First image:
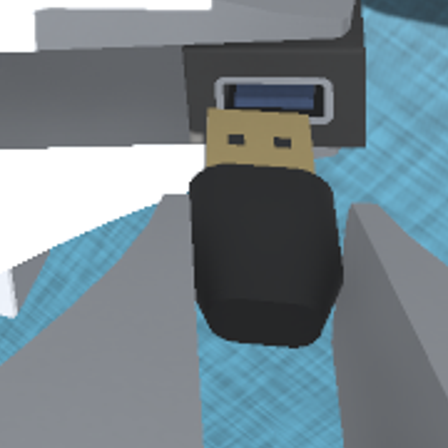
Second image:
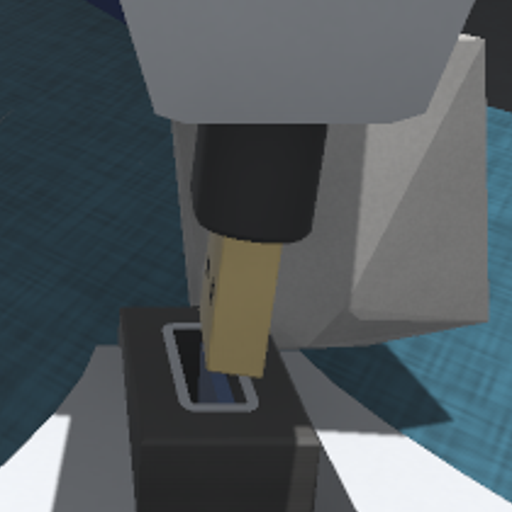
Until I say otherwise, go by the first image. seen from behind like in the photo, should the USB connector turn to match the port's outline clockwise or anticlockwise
anticlockwise
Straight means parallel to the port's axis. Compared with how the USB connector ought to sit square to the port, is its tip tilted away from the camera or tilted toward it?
Toward it
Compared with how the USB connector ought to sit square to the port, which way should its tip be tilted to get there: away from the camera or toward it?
Away from the camera
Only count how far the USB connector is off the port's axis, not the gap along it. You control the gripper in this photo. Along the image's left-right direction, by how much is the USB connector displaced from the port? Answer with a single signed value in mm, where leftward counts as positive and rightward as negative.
+2 mm
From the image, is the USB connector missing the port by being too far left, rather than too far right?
Yes
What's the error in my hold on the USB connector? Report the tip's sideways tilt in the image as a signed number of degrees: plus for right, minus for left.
-5°
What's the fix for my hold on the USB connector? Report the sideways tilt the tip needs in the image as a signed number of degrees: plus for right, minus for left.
5°
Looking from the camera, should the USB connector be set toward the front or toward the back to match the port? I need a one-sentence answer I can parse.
It should be set toward the front.
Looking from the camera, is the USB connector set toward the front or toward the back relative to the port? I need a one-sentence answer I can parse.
It is set toward the back.
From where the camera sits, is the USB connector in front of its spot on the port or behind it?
behind
